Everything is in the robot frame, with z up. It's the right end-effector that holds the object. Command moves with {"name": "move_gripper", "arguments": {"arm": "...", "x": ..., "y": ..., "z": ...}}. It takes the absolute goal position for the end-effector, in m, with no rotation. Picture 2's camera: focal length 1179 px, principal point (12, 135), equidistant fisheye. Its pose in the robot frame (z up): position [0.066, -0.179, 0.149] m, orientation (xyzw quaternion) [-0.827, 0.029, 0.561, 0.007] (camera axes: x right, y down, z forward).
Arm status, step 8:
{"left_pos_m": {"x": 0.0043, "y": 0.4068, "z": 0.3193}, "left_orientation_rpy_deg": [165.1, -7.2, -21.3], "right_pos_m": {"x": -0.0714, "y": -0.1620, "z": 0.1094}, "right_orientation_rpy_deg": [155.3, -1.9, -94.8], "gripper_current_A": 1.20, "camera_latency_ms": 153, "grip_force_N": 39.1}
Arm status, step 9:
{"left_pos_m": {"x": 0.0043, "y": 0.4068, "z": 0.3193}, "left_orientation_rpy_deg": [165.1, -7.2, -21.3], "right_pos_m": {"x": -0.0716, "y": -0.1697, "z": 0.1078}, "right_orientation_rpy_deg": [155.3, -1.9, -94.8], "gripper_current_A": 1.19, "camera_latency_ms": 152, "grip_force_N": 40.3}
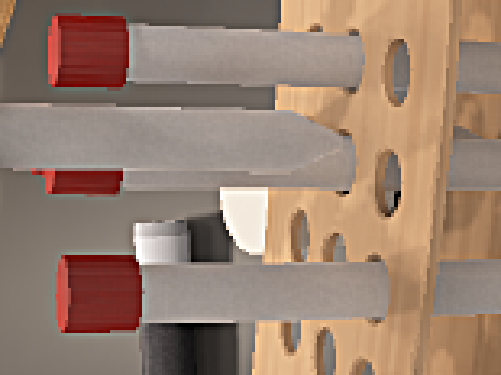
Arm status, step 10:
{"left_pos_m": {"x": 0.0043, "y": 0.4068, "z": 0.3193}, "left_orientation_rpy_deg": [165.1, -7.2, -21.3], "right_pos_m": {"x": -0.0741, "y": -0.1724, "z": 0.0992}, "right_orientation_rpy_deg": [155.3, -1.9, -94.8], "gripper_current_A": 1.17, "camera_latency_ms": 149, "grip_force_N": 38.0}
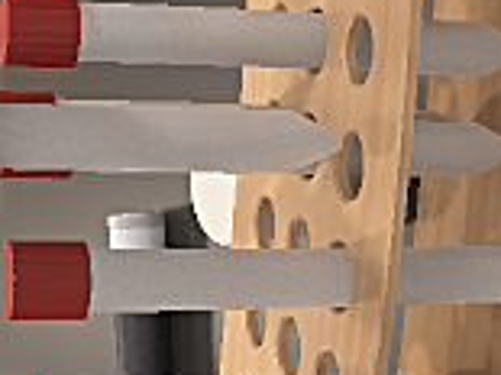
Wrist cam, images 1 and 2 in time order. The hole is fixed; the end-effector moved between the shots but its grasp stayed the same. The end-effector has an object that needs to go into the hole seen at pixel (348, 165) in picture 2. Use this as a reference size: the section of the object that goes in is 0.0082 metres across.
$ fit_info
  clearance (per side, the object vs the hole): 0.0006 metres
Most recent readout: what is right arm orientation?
[155.3, -1.9, -94.8]

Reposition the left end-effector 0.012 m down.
{"name": "move_gripper", "arguments": {"arm": "left", "x": 0.0043, "y": 0.4068, "z": 0.3073}}

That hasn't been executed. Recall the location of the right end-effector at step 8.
{"x": -0.0714, "y": -0.1620, "z": 0.1094}
